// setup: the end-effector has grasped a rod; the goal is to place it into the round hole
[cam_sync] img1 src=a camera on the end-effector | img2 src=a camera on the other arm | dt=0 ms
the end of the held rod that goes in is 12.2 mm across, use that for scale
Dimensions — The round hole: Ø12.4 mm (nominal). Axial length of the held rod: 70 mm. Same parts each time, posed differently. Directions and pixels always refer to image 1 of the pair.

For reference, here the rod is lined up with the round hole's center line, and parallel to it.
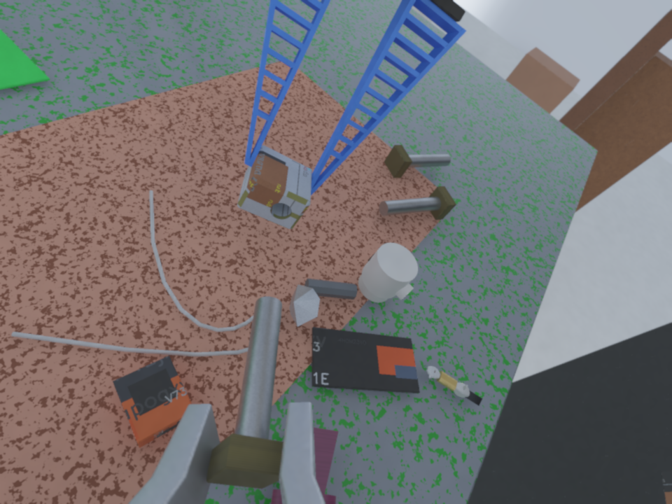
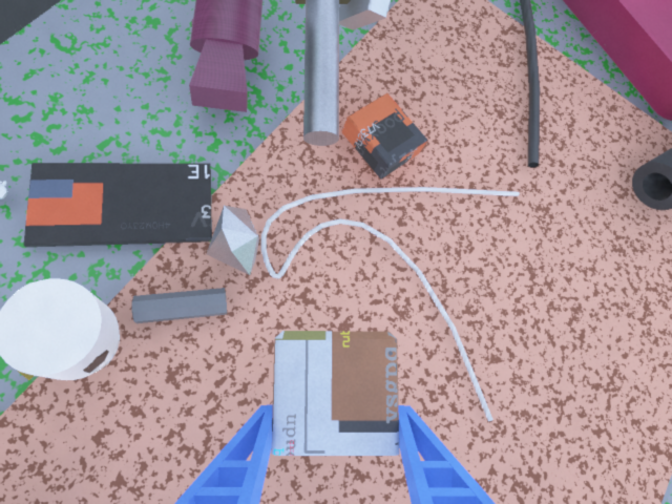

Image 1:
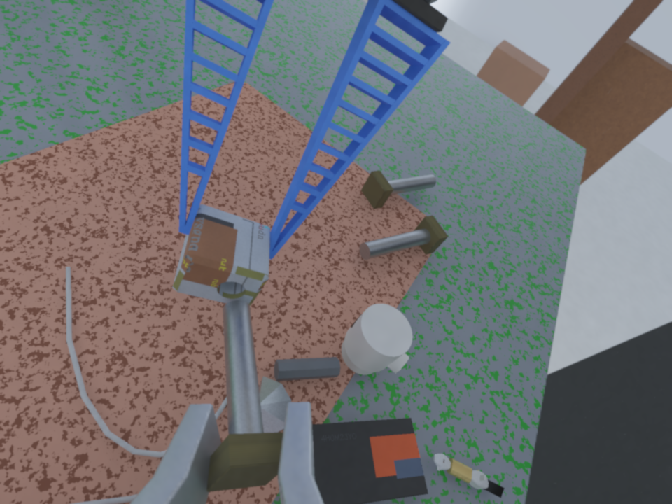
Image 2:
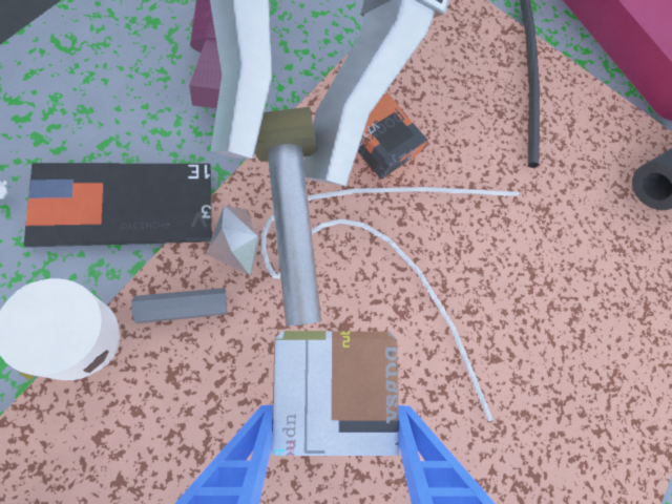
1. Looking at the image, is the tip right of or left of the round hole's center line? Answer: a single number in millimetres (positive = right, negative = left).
3
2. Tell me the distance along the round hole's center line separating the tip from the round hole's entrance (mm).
3

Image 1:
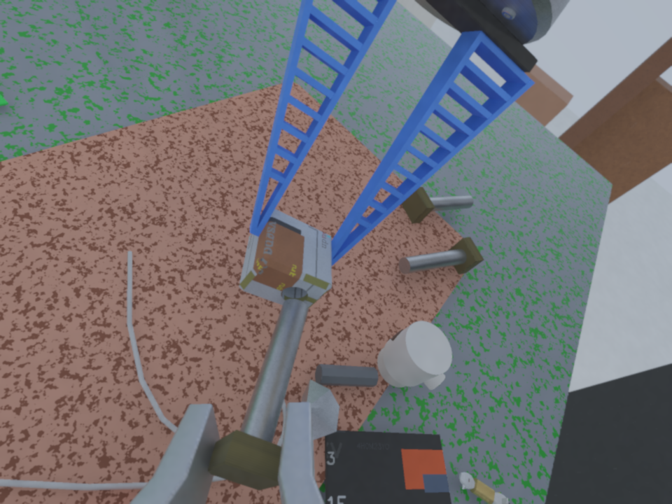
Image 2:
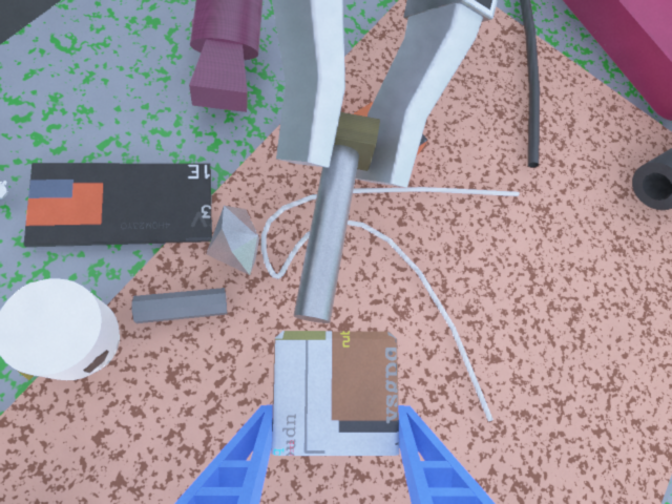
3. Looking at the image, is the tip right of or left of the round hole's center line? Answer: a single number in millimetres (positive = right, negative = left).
1
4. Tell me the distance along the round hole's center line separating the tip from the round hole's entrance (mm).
4
